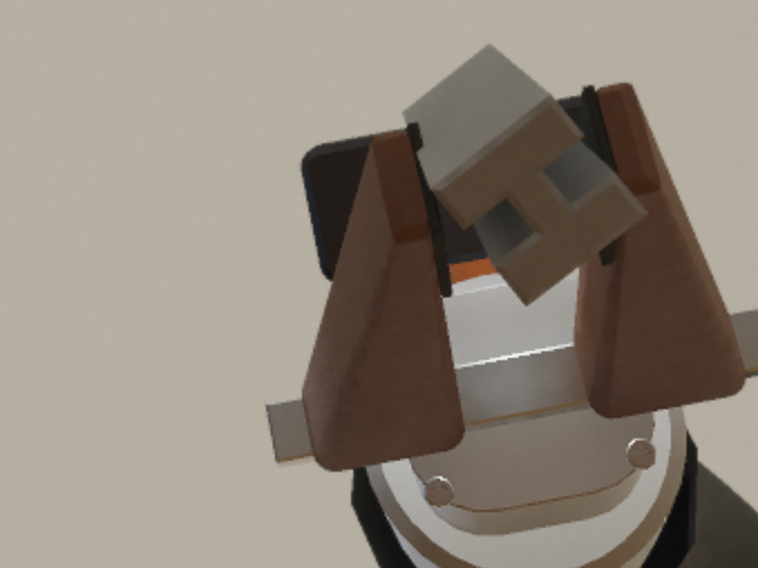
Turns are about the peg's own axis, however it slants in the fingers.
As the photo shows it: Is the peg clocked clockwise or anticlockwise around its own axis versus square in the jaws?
Anticlockwise

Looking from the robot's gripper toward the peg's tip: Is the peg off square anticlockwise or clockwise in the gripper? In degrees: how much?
Clockwise, 26°

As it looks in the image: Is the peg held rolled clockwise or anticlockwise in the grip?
Anticlockwise

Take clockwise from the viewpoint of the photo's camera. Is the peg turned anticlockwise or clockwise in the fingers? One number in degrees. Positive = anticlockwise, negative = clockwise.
+26
